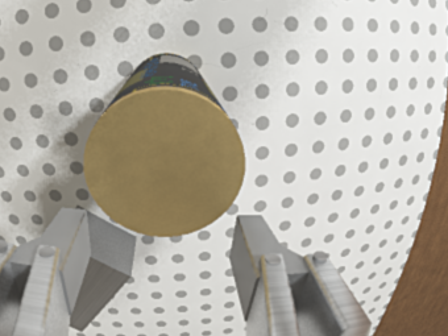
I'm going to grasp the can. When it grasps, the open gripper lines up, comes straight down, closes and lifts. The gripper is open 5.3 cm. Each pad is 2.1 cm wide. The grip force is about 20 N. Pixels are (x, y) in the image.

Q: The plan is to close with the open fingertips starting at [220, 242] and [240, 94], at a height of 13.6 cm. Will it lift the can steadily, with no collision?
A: No
